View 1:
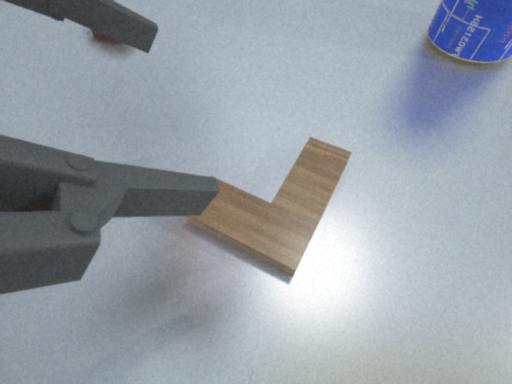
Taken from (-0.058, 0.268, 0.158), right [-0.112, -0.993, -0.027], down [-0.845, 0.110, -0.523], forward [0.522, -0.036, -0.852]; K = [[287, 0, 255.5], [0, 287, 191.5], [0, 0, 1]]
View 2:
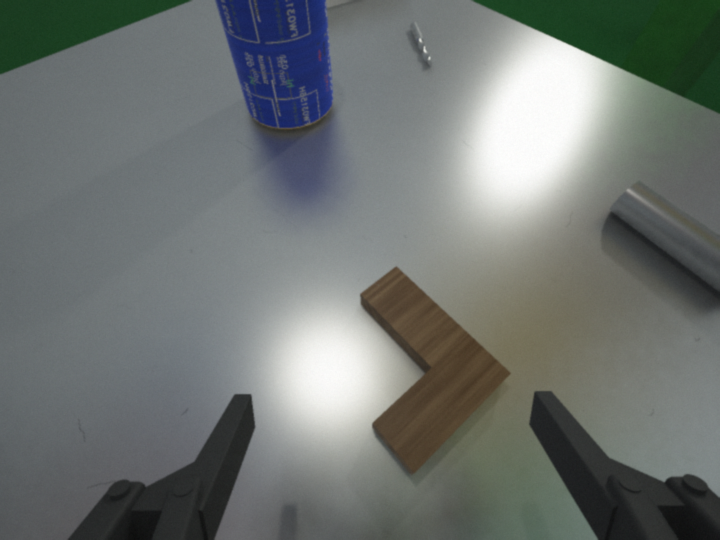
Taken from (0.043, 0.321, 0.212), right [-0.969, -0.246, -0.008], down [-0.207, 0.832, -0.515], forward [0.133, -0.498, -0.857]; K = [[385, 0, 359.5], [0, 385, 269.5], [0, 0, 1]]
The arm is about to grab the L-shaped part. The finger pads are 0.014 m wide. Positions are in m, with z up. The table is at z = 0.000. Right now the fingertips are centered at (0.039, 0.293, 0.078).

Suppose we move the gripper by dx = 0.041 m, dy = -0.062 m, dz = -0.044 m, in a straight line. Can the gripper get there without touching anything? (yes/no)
yes
